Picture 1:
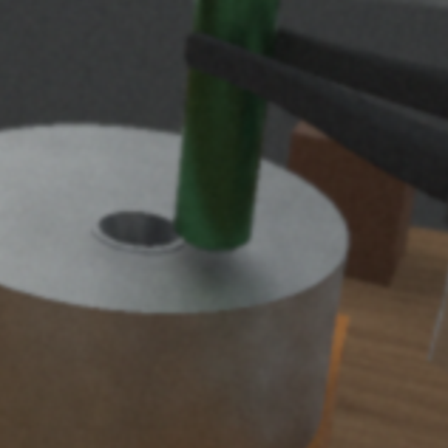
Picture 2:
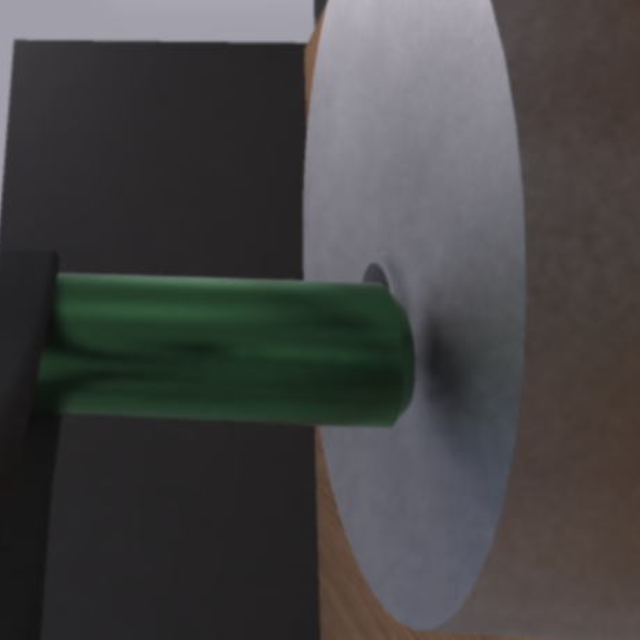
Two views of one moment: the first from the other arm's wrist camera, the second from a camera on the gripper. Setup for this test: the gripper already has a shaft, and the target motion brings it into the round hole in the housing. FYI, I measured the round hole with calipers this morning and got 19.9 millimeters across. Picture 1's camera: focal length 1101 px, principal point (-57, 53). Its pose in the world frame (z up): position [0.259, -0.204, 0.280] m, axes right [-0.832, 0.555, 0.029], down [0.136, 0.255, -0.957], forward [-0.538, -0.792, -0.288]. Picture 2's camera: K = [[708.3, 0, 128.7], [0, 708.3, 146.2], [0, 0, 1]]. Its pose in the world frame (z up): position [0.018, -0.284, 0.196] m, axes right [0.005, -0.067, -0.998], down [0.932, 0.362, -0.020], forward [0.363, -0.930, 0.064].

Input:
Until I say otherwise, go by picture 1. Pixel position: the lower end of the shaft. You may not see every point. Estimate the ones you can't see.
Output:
(211, 239)
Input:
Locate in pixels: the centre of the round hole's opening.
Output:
(139, 228)
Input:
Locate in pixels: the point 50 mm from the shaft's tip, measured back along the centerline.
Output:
(233, 32)
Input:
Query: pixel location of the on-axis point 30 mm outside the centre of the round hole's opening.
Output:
(150, 111)
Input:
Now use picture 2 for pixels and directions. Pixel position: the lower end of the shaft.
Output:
(397, 354)
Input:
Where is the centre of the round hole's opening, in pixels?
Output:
(375, 328)
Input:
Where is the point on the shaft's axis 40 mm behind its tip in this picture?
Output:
(86, 342)
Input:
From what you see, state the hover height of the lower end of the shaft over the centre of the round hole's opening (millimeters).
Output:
2 mm
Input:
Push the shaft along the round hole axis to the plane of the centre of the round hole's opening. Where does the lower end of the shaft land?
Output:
(414, 355)
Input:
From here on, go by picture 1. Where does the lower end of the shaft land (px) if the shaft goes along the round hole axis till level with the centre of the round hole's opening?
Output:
(210, 247)
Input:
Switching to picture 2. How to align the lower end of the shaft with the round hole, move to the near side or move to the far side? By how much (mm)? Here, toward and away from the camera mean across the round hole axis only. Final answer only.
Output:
far side, 17 mm
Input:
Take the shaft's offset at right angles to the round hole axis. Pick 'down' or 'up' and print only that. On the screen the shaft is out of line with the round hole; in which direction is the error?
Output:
down
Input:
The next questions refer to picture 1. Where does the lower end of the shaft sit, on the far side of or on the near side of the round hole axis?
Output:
near side
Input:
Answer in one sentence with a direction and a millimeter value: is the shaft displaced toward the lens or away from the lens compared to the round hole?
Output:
It is displaced 5 mm toward the lens.
